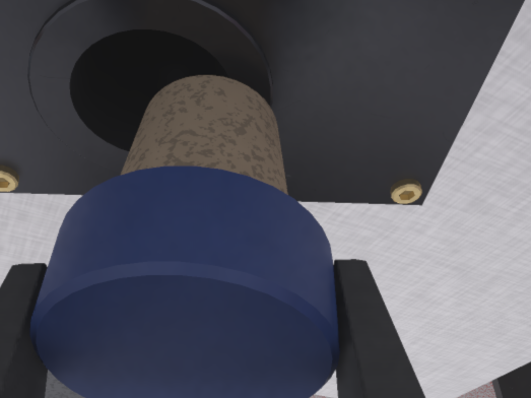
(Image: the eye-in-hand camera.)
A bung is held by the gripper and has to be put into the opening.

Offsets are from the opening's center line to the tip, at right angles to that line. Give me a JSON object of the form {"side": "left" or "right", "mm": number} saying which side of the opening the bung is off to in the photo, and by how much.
{"side": "right", "mm": 10}

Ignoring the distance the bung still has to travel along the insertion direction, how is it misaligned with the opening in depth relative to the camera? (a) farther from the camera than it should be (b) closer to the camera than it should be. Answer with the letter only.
a

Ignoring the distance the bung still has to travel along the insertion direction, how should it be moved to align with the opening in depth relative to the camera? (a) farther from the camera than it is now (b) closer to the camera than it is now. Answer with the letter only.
b

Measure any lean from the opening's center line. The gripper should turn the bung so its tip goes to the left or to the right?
So the tip goes to the left.

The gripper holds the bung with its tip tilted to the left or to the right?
The tip is tilted to the right.

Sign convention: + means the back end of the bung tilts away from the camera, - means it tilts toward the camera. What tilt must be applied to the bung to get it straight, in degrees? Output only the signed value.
+4

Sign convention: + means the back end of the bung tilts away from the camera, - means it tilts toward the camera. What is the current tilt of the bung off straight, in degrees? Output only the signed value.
-4

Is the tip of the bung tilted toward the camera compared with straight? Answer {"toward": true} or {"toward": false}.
{"toward": false}
